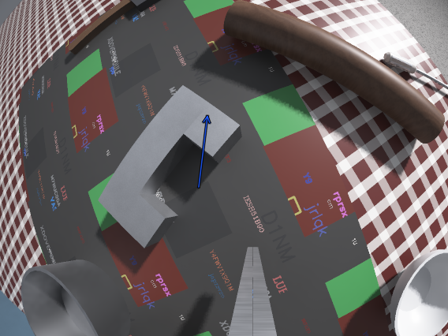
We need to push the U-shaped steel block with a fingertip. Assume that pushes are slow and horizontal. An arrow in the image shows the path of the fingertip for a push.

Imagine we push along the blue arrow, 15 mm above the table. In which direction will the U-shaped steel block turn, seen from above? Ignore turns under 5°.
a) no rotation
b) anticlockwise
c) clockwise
b

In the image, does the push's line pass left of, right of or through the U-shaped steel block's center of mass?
Right of it

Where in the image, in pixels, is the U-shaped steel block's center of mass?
(162, 162)

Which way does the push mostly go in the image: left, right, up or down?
up

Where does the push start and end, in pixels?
From (198, 187) to (207, 116)
